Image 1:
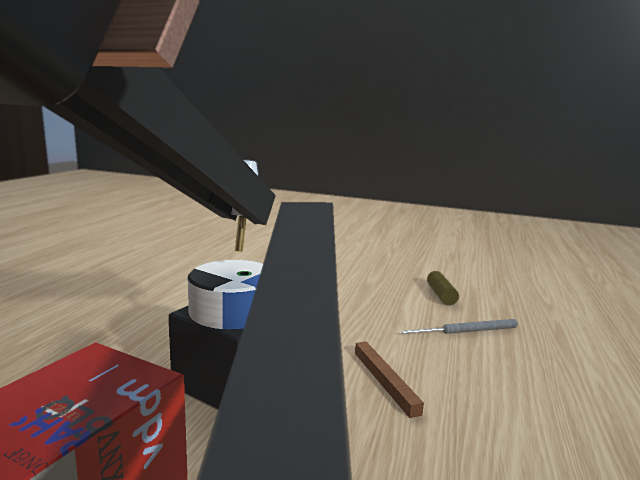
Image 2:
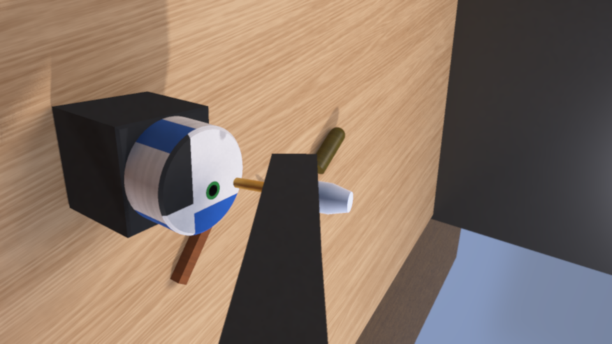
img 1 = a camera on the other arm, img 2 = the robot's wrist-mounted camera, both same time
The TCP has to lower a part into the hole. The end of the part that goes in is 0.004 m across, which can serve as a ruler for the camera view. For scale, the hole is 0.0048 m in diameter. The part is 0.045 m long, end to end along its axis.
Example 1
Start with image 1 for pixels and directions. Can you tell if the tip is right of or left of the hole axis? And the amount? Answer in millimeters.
2.8 mm left
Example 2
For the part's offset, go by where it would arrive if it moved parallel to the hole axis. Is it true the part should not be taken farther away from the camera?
Yes
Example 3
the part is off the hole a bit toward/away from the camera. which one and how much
away, 5.2 mm
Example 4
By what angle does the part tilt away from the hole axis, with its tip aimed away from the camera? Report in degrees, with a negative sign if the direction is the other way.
-11
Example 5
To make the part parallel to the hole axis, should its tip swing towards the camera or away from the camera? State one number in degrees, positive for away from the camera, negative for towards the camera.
11
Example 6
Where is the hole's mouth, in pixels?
(244,273)
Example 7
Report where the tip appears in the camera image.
(238,251)
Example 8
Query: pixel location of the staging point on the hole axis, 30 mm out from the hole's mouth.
(244,213)
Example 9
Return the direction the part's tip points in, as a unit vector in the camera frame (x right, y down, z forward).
[-0.12, 0.99, 0.07]
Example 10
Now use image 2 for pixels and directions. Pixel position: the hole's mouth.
(213,190)
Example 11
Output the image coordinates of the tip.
(234,182)
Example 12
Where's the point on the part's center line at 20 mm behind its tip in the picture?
(283,190)
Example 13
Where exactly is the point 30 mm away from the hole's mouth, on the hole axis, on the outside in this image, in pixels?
(274,213)
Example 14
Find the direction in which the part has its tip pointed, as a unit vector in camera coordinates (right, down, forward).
[-0.93, -0.15, 0.33]
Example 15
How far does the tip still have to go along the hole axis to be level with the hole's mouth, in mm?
9.4 mm
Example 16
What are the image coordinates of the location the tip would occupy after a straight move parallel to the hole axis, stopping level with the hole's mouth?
(216,175)
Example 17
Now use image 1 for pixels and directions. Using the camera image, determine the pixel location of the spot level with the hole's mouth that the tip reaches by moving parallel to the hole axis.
(238,270)
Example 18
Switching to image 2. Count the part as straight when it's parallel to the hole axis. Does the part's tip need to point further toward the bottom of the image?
No
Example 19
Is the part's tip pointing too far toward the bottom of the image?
Yes
